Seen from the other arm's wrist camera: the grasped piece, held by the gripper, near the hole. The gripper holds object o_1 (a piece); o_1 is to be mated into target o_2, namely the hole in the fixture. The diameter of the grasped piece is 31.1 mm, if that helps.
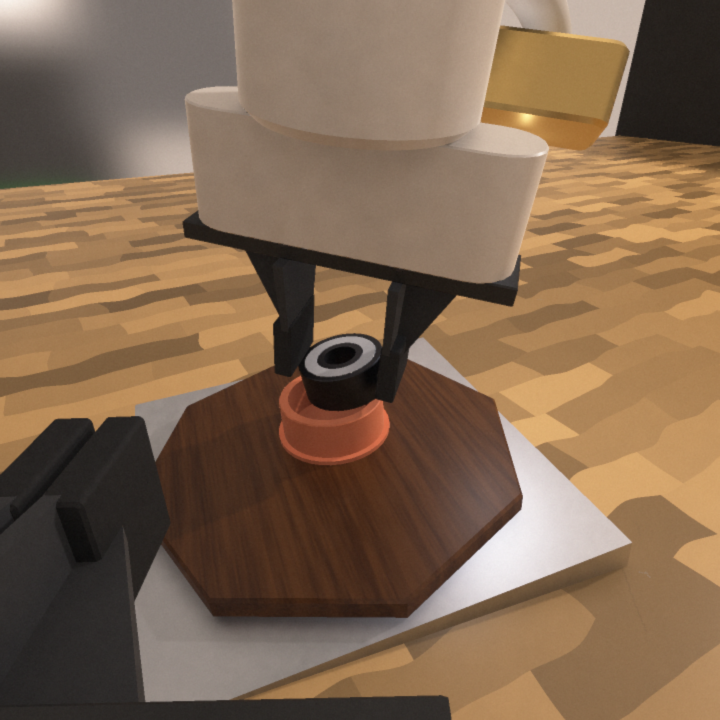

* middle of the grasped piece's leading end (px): (347, 384)
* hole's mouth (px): (330, 394)
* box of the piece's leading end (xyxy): [307, 361, 388, 411]
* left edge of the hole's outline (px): (288, 398)
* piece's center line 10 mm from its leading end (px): (341, 362)
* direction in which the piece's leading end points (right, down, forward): [0.20, 0.83, 0.53]
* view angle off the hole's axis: 56°
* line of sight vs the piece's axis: 56°
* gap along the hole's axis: 2.6 mm
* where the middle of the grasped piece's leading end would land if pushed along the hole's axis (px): (348, 390)

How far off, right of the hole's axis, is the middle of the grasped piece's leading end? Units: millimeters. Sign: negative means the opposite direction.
6.7

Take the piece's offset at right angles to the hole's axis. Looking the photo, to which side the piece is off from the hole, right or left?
Right

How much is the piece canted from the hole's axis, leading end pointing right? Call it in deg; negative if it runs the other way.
8

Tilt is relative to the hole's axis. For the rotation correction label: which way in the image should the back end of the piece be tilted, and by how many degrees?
Right, 8°
